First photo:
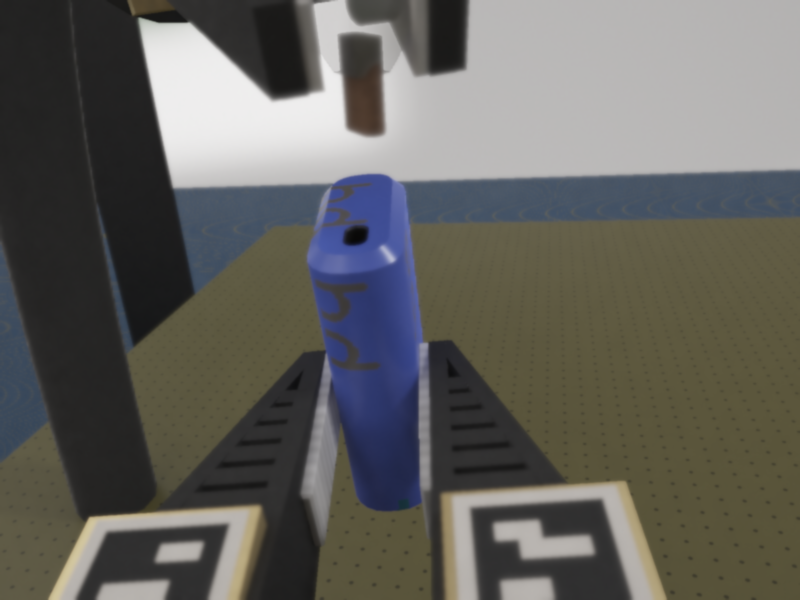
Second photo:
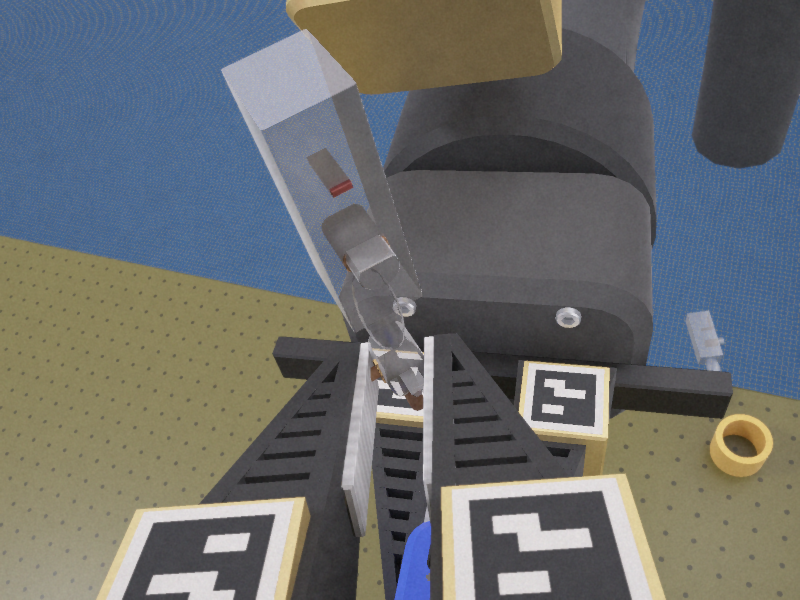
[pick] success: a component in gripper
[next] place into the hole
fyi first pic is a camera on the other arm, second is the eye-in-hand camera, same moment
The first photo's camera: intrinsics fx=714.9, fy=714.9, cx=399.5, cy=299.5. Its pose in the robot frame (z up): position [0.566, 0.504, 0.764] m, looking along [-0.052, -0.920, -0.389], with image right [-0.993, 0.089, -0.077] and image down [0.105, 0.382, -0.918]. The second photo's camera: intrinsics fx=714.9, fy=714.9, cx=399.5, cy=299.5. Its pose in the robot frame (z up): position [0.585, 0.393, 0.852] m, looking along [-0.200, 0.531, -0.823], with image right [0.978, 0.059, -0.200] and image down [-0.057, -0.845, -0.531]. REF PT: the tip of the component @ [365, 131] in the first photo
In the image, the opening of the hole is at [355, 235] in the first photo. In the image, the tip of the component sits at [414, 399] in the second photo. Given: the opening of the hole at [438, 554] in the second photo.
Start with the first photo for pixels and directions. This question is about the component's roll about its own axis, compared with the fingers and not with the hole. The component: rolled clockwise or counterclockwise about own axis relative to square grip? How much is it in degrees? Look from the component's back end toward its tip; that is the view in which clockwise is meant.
counterclockwise, 26°
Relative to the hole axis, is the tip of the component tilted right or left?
left
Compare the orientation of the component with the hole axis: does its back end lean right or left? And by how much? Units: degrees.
right, 5°
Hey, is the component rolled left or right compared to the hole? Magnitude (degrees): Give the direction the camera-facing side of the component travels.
right, 38°
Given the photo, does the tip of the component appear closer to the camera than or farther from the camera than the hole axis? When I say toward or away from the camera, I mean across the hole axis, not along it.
closer
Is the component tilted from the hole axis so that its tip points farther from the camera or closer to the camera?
closer
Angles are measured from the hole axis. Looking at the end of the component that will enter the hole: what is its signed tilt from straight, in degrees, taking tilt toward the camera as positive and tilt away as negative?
3°
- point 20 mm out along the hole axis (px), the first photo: [329, 70]
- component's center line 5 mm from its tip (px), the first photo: [361, 74]
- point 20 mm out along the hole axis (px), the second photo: [423, 496]
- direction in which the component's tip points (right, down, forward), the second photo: [0.22, 0.61, 0.76]
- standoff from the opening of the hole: 0.0184 m
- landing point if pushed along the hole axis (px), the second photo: [427, 458]
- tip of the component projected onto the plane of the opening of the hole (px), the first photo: [389, 303]
